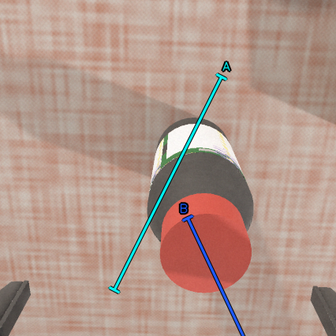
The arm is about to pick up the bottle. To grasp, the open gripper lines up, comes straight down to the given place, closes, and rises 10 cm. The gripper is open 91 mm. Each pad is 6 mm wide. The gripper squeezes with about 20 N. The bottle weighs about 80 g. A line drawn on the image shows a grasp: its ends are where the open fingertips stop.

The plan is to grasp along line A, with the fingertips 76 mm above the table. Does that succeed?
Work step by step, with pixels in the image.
Open fingertips: (114, 289) and (221, 76)
Way in: clear.
The fingers overlap it by 28 mm from their tips.
They meet a corner or a slope.
That's too steep for friction to hold.
Answer: No.
